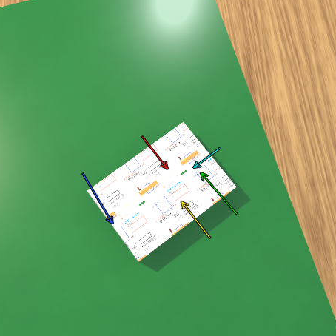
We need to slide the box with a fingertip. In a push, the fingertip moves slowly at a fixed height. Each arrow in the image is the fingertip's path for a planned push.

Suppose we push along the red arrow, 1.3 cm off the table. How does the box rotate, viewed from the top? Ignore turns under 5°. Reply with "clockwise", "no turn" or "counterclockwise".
clockwise
